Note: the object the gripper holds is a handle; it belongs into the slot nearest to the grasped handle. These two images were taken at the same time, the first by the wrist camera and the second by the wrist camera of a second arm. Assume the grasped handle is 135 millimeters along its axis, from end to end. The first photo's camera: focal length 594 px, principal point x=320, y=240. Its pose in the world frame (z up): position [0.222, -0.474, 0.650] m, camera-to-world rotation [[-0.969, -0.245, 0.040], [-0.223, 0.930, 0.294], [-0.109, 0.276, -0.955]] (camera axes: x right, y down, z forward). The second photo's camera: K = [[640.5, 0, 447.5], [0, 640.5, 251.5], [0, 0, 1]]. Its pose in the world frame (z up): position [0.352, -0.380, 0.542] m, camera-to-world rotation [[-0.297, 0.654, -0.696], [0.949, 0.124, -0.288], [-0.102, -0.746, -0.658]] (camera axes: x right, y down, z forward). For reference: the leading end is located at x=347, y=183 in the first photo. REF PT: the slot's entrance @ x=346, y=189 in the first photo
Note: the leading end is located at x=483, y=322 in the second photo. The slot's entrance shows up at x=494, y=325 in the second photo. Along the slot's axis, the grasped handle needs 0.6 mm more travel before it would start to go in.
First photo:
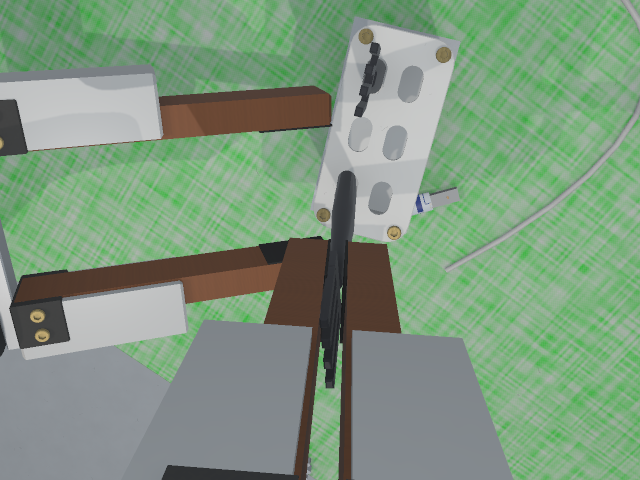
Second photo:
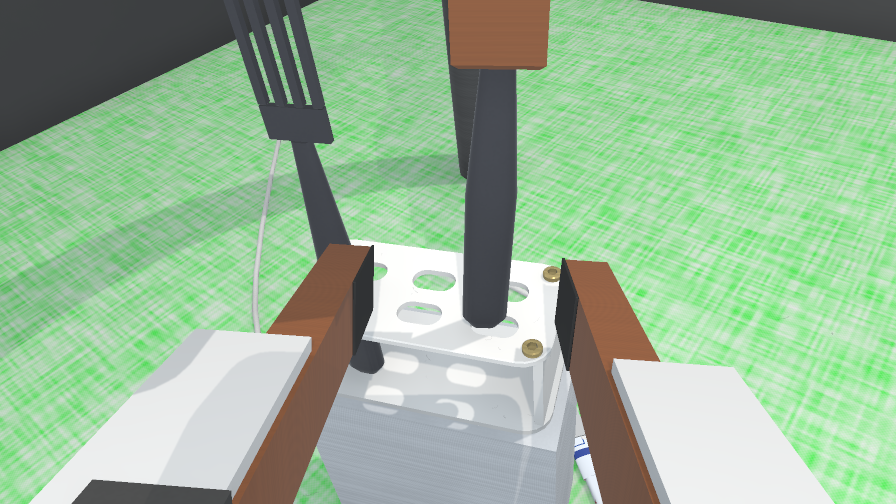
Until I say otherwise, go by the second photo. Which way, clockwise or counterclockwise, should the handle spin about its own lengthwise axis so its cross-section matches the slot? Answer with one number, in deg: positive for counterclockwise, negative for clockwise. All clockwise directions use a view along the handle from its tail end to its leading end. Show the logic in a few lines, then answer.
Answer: Across its leading end, its midline runs from x=471, y=322 to x=496, y=322
Matched to the slot, that would run from x=471, y=319 to x=496, y=325
So it's rolled about 17° counterclockwise
So: -17
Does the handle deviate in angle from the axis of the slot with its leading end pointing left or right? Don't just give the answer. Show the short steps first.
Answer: Leading end at x=483, y=322
50 mm back along its center line: x=491, y=188
If it were straight, that would be at x=471, y=191
The difference has a component of 20.5 px right
At about 3.9 px/mm, that's 20.5 / 3.9 = 5.3 mm
Its tail end leans asin(5.3 / 50) = 6° that way, so its leading end points left
So: Left
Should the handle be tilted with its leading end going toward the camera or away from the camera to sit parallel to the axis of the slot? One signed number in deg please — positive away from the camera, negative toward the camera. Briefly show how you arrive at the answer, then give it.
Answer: Leading end at x=483, y=322
50 mm back along its center line: x=491, y=188
If it were straight, that would be at x=471, y=191
The difference has a component of 2.4 px away from the camera
At about 2.29 px/mm, that's 2.4 / 2.29 = 1.0 mm
Its tail end leans asin(1.0 / 50) = 1° that way, so its leading end points toward the camera
So: 1
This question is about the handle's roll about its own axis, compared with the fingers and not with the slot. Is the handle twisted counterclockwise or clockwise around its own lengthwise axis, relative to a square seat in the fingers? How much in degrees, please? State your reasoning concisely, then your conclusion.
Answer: Across its leading end, its midline runs from x=471, y=322 to x=496, y=322
Square in the fingers, that would run from x=471, y=321 to x=496, y=324
So it's rolled about 8° counterclockwise
So: Counterclockwise, 8°
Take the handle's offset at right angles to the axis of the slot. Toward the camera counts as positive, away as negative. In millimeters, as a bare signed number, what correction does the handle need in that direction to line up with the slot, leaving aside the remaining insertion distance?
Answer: 0.8
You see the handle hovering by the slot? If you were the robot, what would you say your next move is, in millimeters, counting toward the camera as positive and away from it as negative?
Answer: +0.8 mm
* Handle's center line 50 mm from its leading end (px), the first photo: x=342, y=223
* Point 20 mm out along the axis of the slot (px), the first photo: x=343, y=199
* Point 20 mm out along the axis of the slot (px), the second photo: x=490, y=278
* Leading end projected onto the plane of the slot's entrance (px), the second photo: x=484, y=324
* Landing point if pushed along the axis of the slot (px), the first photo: x=347, y=182
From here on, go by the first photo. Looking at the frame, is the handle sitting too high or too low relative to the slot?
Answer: Too high
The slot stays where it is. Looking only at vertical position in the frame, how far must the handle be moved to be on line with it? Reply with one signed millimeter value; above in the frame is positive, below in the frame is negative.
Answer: -3.2 mm
